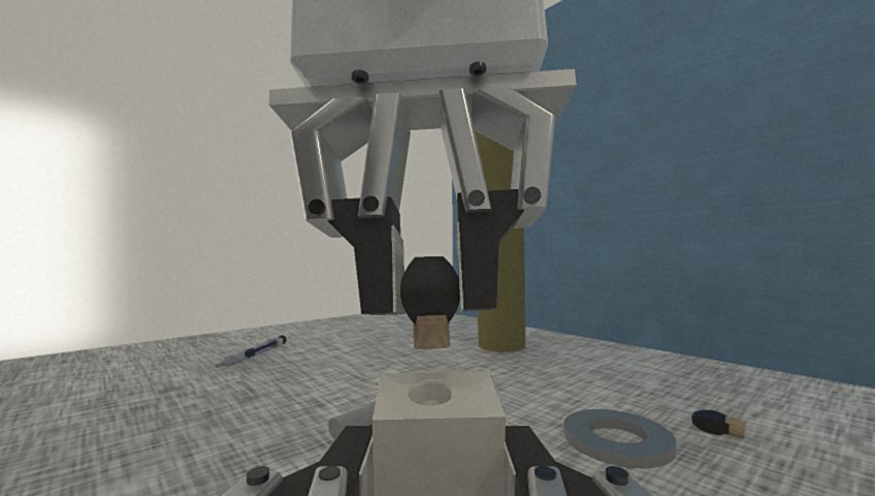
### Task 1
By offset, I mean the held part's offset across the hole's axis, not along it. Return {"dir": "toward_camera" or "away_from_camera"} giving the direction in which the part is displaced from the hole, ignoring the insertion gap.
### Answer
{"dir": "away_from_camera"}
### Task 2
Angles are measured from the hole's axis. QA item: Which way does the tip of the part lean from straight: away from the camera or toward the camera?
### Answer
The tip leans 21° toward the camera.
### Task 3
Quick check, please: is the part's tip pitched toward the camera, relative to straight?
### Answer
Yes
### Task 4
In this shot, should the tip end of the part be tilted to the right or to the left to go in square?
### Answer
It should be tilted to the left.
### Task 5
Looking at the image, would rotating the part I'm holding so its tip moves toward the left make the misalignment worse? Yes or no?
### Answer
No
